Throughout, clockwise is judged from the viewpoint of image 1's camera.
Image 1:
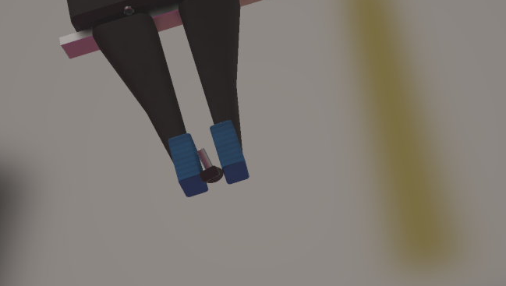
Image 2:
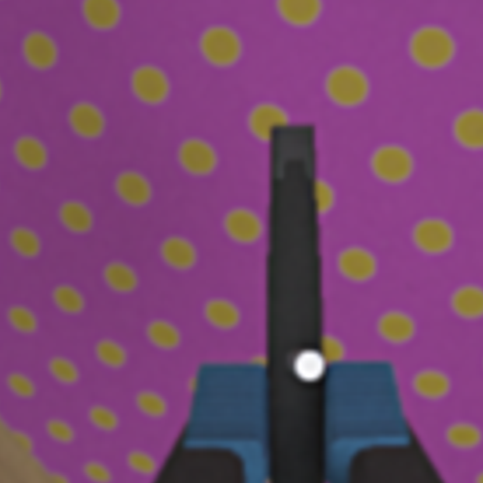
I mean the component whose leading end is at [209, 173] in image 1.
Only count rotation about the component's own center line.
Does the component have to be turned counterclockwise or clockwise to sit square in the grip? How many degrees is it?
clockwise, 10°
